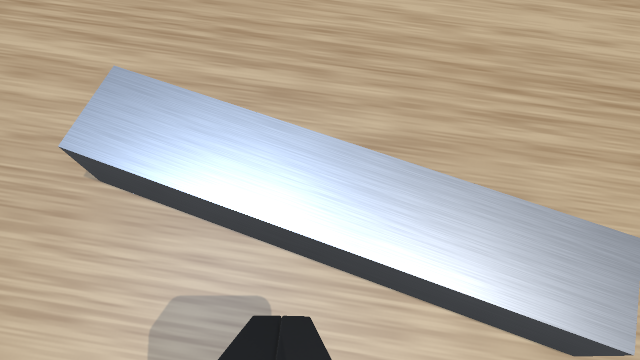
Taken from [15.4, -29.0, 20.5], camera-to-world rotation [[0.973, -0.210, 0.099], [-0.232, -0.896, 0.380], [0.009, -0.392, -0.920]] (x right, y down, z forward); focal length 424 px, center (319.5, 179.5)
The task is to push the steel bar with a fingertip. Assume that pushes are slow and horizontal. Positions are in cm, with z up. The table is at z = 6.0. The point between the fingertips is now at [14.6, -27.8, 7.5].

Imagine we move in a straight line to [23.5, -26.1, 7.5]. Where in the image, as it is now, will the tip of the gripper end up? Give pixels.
[537, 202]

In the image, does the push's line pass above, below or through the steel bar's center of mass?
Below it

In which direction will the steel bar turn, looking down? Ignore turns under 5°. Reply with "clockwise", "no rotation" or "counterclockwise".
counterclockwise

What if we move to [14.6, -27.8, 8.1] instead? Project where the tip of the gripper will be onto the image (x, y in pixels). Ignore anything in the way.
[279, 319]
